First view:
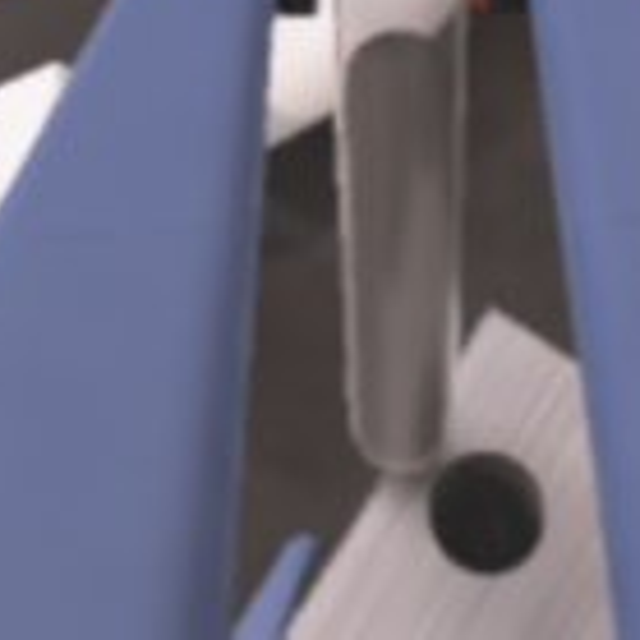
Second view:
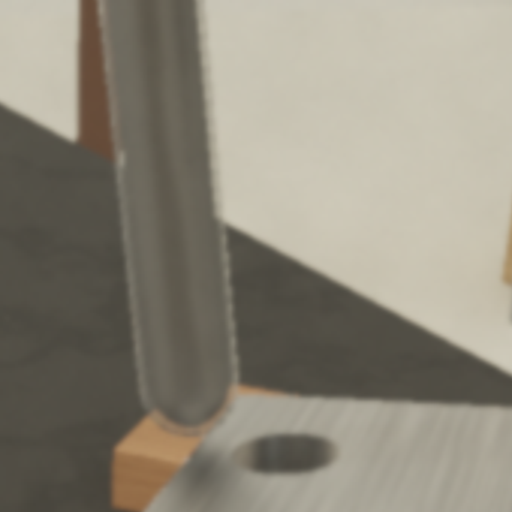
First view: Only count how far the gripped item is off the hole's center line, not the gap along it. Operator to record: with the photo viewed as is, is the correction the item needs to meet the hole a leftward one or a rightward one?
Rightward
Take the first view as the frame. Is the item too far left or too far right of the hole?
left
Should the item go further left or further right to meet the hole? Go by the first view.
right
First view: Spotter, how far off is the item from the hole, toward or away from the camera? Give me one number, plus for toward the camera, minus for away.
-5.1 mm
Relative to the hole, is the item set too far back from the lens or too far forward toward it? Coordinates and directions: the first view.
Too far back from the lens, 5.1 mm.
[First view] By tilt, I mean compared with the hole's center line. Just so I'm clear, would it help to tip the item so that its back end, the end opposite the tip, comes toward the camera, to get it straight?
Yes
